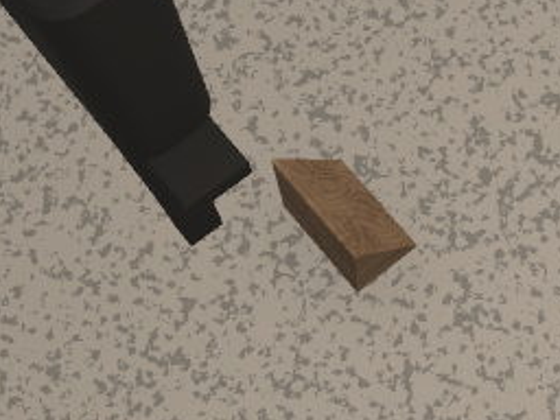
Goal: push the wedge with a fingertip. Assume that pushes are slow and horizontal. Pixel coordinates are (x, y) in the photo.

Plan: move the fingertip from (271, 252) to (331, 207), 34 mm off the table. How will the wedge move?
It slides along with almost no turn.
